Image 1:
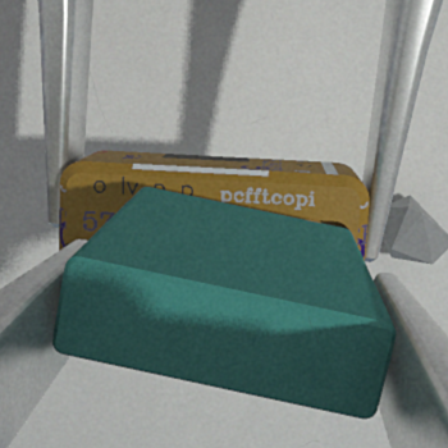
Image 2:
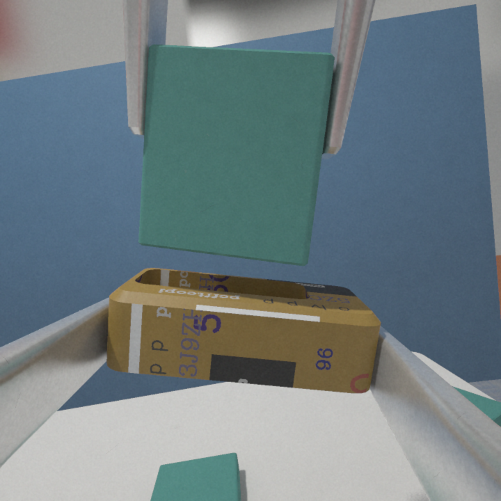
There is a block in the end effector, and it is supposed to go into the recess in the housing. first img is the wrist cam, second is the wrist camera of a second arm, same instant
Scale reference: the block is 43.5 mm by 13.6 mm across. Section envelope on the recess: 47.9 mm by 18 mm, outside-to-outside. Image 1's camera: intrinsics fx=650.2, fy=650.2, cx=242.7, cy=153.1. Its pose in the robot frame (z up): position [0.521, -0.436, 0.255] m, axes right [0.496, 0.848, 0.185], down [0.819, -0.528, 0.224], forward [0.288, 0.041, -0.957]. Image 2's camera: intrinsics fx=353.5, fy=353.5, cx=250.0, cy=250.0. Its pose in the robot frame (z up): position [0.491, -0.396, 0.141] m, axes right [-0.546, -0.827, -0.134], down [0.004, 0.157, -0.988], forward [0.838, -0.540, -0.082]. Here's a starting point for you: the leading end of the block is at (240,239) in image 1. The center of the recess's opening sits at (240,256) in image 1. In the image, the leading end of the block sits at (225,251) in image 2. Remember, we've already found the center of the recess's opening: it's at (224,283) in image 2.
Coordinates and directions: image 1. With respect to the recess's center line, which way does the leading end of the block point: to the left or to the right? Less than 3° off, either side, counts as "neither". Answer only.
neither
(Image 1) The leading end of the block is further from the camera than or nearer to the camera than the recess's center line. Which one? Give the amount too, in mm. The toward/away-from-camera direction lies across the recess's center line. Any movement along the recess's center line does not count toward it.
Nearer, 7 mm
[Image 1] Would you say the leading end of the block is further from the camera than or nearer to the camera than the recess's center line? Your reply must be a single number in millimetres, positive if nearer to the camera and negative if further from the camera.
+7
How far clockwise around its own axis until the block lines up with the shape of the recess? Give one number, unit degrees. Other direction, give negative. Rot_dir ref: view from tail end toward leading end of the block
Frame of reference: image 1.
-9
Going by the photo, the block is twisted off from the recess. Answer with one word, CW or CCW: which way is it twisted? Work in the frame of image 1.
CW
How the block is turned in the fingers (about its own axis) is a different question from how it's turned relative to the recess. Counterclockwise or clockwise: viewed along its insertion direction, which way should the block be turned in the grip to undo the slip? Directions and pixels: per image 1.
It should be turned counterclockwise in the grip.
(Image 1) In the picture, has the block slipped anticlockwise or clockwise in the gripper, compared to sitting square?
clockwise
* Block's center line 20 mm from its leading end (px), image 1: (234,270)
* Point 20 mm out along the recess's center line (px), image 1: (234,287)
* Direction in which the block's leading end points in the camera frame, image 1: [0.05, -0.14, 0.99]
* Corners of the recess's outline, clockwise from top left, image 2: (130,282), (149,268), (301,283), (312,300)
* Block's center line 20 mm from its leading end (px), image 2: (232,175)
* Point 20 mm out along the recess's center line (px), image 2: (230,213)
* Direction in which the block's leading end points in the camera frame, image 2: [-0.10, 0.98, 0.16]
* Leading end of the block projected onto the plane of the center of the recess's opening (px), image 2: (221,289)
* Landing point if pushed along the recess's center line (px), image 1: (242,226)
